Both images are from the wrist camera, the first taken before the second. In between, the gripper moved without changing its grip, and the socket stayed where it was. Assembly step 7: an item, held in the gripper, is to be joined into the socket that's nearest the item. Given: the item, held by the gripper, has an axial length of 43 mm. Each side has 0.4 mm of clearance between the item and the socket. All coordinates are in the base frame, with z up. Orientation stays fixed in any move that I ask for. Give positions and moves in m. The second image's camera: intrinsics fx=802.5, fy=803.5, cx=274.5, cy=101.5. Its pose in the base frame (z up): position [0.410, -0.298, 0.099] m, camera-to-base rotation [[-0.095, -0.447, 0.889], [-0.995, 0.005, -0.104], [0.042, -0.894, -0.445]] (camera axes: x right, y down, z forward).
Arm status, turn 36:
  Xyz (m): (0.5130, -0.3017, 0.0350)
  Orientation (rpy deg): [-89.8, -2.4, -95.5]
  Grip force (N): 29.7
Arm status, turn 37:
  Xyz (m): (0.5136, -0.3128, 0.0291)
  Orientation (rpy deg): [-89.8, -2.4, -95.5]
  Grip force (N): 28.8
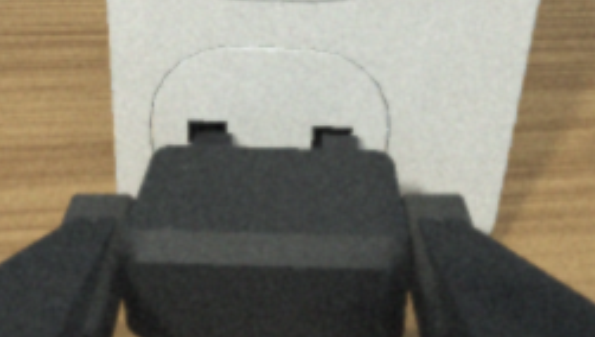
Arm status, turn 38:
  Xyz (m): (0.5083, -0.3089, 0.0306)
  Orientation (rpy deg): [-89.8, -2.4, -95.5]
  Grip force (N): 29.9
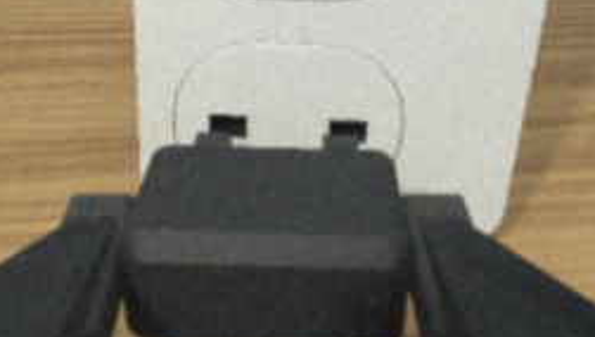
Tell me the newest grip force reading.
29.9 N
